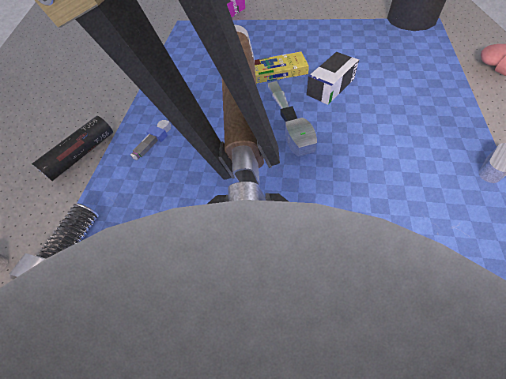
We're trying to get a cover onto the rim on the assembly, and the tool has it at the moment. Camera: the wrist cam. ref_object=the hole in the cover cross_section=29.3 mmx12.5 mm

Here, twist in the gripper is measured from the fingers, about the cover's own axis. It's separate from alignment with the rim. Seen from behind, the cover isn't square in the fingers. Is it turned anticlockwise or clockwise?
anticlockwise
